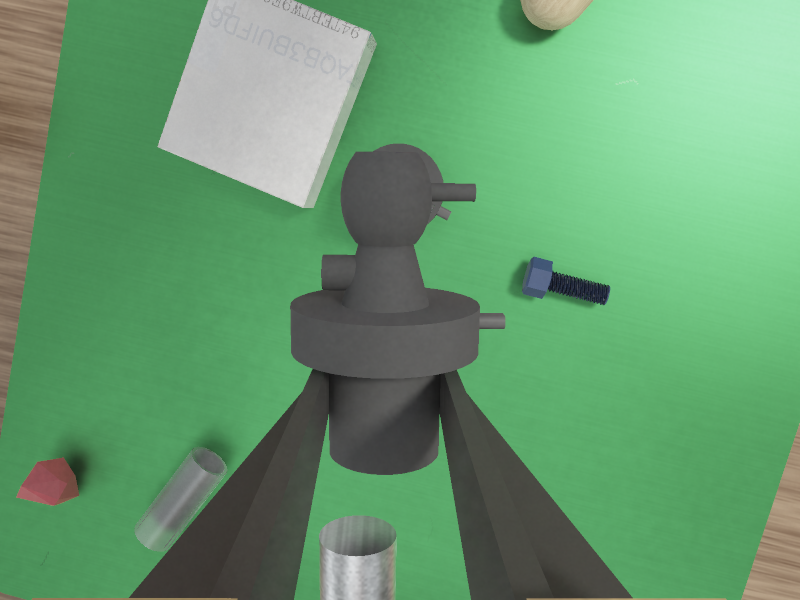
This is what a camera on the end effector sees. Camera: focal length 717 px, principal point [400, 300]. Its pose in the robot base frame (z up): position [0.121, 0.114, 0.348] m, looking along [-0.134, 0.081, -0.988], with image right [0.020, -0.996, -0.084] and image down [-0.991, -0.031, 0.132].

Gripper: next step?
Move the held attachment 5.4 mm to the left and 10.6 mm nearer to the camera. Then guide it straight on.
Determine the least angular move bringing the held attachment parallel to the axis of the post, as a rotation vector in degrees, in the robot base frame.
[0, 0, 0]
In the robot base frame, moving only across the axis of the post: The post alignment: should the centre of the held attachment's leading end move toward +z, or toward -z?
+z
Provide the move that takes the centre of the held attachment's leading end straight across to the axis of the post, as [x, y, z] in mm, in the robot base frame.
[-0.9, 4.0, 11.2]
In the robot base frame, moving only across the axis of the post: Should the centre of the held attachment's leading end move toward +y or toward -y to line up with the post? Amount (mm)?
+y, 4.0 mm
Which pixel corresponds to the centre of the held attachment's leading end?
[384, 451]
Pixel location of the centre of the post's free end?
[357, 534]
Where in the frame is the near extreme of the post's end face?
[357, 556]
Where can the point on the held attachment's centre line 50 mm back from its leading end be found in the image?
[386, 217]
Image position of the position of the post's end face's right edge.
[396, 534]
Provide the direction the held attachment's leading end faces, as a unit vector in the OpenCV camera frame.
[-0.01, 0.98, 0.21]
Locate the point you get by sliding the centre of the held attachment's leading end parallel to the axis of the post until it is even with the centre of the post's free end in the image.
[383, 508]
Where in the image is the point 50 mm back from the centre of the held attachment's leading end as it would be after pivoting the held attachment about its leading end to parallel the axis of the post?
[386, 217]
